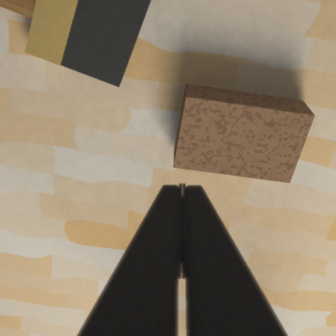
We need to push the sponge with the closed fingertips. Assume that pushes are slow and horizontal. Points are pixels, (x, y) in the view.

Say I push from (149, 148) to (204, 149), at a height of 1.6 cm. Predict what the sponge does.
It slides, and turns counterclockwise by about 10° (seen from above).
